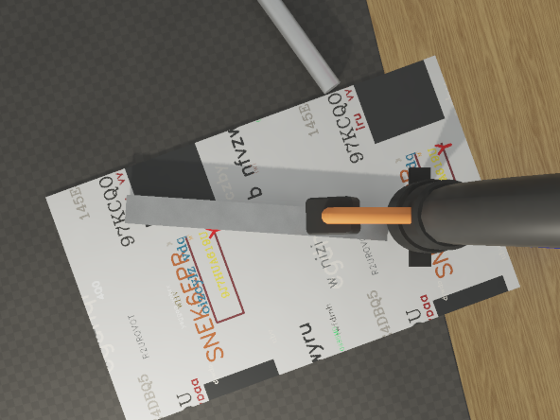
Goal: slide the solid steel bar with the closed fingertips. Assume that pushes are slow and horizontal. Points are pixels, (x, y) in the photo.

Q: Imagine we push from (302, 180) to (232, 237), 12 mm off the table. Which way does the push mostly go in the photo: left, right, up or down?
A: left

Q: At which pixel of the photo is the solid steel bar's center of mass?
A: (256, 218)

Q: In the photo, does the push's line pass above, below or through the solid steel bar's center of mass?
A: Through it

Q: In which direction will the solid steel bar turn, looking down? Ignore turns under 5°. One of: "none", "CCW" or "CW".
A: none
